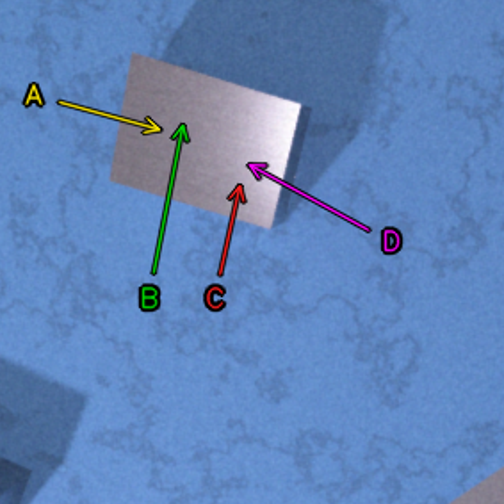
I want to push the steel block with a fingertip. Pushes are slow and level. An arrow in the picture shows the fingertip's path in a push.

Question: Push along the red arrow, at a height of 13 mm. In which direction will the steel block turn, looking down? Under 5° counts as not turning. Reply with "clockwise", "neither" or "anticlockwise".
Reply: anticlockwise
